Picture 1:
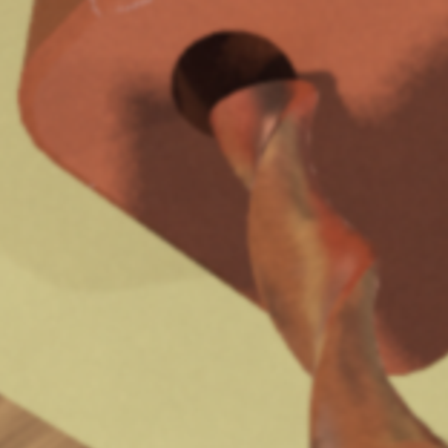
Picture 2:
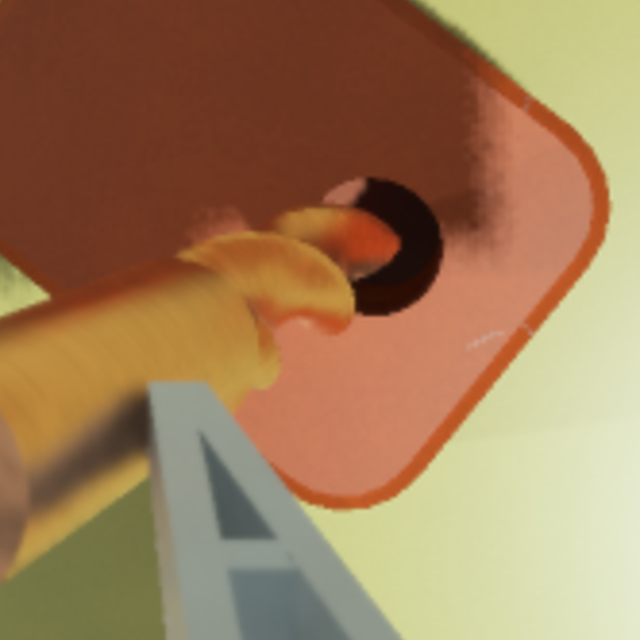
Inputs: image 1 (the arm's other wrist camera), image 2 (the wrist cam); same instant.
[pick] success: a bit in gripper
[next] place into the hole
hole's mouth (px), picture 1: [234, 86]
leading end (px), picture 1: [264, 106]
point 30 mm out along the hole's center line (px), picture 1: [238, 243]
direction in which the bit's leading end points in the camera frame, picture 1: [-0.28, -0.63, 0.72]
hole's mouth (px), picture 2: [372, 247]
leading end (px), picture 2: [340, 255]
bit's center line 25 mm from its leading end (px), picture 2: [286, 284]
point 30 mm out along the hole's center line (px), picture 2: [363, 279]
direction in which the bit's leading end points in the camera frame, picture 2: [0.34, 0.05, 0.94]
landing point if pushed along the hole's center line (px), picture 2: [342, 250]
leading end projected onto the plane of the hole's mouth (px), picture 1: [263, 85]
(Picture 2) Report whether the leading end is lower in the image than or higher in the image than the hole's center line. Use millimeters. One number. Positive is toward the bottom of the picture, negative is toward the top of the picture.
0.5
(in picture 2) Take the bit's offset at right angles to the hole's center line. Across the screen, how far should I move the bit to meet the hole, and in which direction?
3.0 mm to the right
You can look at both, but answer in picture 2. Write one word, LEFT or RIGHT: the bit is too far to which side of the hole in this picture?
LEFT
